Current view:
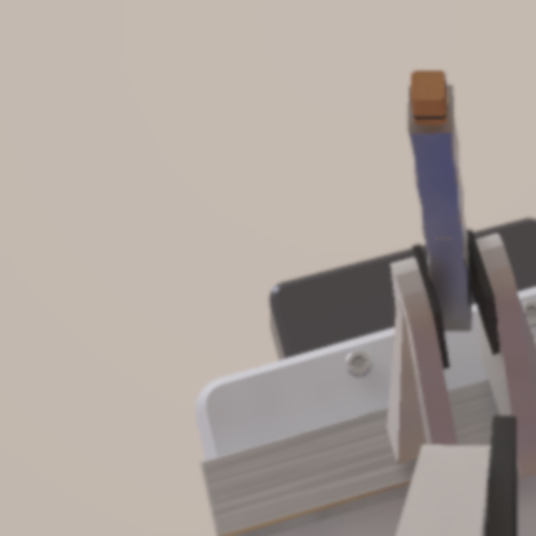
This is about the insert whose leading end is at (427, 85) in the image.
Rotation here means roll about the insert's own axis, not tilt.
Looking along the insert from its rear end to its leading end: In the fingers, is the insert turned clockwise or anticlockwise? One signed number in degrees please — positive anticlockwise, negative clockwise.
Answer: +17

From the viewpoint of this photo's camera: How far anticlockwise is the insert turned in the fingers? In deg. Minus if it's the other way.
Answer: -17
